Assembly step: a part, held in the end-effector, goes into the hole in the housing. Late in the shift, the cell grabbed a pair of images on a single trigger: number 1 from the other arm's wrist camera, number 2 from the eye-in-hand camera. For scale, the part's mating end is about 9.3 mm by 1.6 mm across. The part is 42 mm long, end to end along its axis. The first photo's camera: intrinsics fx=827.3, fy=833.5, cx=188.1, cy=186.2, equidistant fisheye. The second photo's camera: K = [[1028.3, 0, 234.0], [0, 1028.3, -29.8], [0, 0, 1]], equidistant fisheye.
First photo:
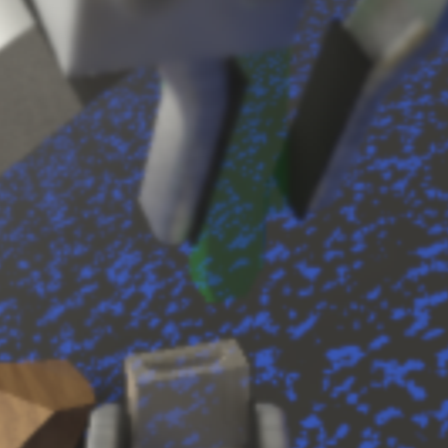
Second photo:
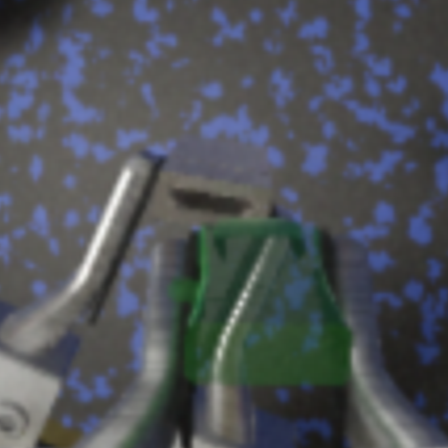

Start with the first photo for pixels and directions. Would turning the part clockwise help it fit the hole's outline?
Yes.
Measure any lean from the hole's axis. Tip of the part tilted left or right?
Left
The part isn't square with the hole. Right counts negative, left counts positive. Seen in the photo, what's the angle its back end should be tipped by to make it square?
2°
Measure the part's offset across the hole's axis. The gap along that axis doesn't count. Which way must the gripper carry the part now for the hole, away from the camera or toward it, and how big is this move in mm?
Toward the camera, 2 mm.
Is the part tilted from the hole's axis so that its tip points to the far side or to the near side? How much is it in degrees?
Far side, 2 deg
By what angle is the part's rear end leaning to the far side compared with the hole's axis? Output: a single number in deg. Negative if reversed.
-2
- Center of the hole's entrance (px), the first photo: (186, 360)
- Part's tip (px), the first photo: (229, 298)
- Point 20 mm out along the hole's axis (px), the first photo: (182, 205)
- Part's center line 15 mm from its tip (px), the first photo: (233, 179)
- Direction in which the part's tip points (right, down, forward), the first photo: [-0.01, 0.91, 0.41]
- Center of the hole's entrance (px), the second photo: (212, 203)
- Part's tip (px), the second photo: (257, 221)
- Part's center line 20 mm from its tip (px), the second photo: (261, 271)
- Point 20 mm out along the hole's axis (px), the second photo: (204, 237)
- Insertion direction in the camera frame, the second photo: [0.01, 0.05, 1.00]
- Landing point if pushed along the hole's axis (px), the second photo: (256, 209)
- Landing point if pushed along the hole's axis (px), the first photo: (229, 353)
